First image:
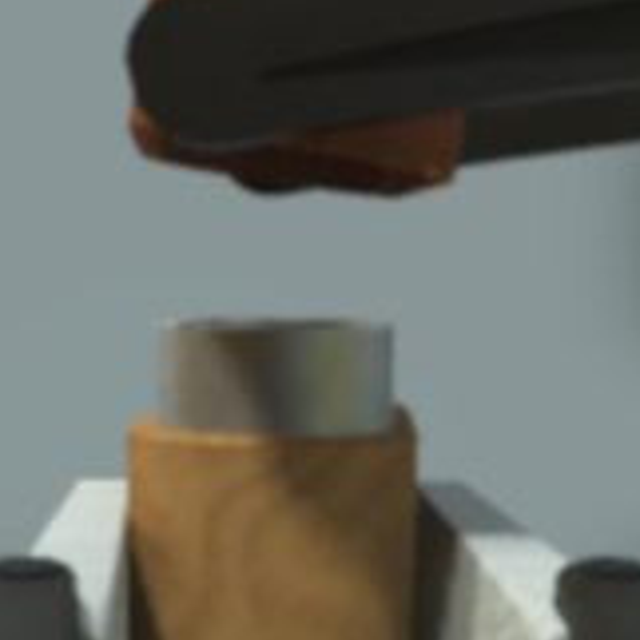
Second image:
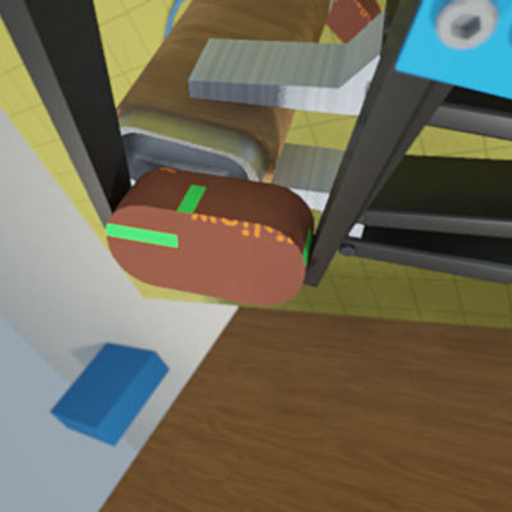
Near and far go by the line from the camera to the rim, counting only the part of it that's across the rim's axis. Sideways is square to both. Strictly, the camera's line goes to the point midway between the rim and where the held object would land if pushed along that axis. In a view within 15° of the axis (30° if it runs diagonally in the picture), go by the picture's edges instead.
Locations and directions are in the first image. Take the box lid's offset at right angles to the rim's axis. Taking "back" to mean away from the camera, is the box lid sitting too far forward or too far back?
too far forward
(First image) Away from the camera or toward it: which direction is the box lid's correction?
Away from the camera.
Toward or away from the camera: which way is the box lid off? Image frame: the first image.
Toward the camera
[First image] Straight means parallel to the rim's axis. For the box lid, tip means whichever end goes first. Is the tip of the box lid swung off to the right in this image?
No.
